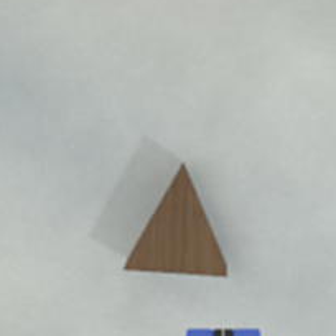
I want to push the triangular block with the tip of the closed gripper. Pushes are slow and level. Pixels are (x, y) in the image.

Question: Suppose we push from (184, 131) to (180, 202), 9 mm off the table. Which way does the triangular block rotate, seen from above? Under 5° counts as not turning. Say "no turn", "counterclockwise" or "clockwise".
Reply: no turn
